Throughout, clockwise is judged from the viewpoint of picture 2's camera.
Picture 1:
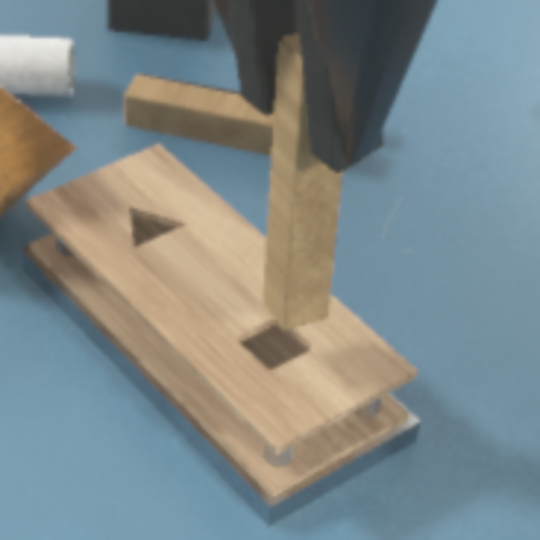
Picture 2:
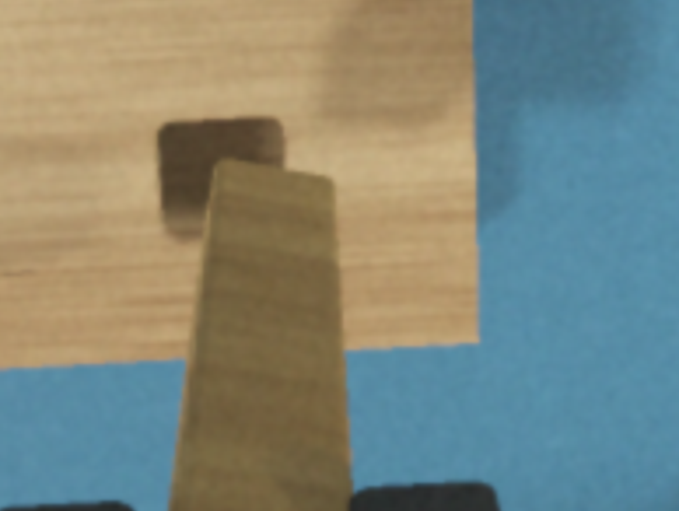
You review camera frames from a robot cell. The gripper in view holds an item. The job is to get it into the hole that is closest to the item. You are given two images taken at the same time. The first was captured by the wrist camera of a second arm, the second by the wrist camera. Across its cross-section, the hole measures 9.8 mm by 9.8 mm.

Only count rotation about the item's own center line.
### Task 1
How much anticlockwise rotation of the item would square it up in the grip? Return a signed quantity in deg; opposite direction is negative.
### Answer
+12
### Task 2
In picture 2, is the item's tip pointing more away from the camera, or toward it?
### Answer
Away
